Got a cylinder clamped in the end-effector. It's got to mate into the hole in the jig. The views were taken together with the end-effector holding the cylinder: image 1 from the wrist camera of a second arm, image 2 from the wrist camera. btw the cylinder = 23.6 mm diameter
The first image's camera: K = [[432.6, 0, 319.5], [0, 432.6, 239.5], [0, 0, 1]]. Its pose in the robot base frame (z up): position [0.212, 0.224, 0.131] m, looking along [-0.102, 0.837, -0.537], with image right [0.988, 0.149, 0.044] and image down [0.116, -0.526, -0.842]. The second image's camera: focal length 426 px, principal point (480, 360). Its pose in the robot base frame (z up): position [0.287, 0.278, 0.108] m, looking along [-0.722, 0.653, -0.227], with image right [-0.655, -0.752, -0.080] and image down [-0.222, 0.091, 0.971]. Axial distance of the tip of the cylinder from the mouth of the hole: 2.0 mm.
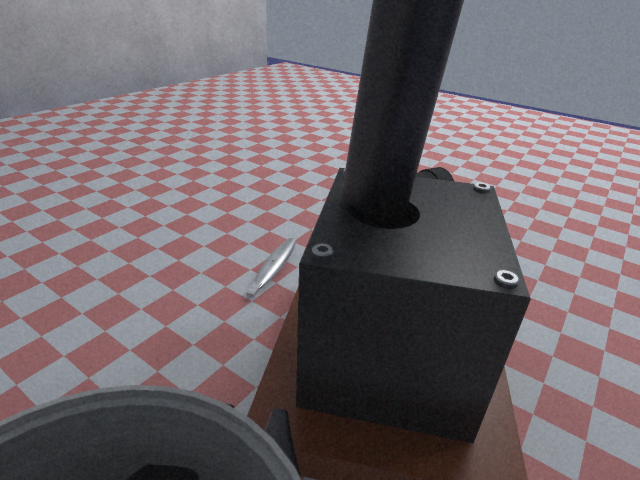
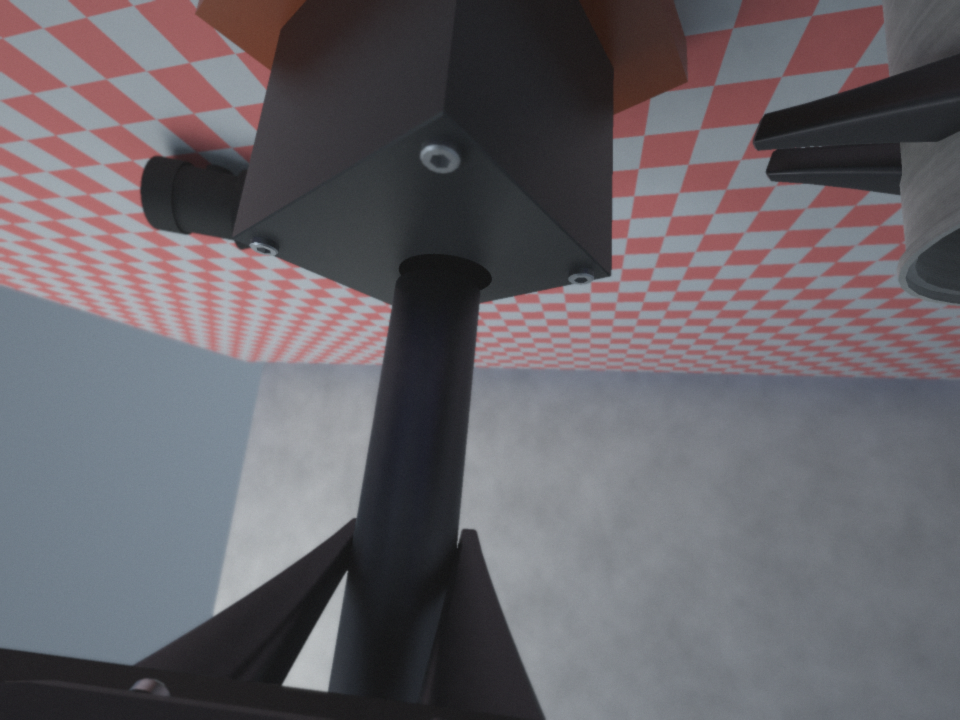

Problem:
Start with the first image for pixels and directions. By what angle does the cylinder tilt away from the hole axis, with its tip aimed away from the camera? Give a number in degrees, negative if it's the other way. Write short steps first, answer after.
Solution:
If it were straight, the cylinder would be seen about 64° from end-on
It's seen about 60° from end-on
Its back end leans 64 - 60 = 4° towards the camera, so its tip points away from the camera
Answer: 4
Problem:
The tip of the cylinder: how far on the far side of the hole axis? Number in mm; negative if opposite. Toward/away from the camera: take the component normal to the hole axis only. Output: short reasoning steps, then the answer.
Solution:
The first image: tip at (374, 196), hole at (383, 210)
The second image: tip at (438, 291), hole at (445, 275)
Let g be the gap along the axis, d the offset away from the first image's camera, and s the offset to the right in the first image
s ≈ -3.6 mm
In the first image it looks 4.5 mm out along the axis: 0.88 g + 0.47 d + 0.01 s = 4.5
In the second image it looks -1.6 mm across the axis (right is positive): -0.69 d - 0.73 s = -1.6
Solving: g = 1.9 mm, d = 6.1 mm
Answer: 6.1
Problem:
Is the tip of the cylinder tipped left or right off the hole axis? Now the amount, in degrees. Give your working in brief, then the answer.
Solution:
Tip at (374, 196)
50 mm back along its center line: (408, 44)
If it were straight, that would be at (394, 40)
The difference has a component of 14.0 px right
At about 3.54 px/mm, that's 14.0 / 3.54 = 4.0 mm
Its back end leans asin(4.0 / 50) = 5° that way, so its tip points left
Answer: Left, 5°
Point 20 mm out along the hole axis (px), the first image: (391, 154)
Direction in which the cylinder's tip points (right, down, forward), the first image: [-0.11, 0.80, 0.59]
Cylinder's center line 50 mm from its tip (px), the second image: (414, 477)
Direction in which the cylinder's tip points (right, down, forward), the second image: [0.08, -0.94, 0.32]
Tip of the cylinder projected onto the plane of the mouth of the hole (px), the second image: (439, 285)
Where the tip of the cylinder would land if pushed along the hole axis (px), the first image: (374, 201)
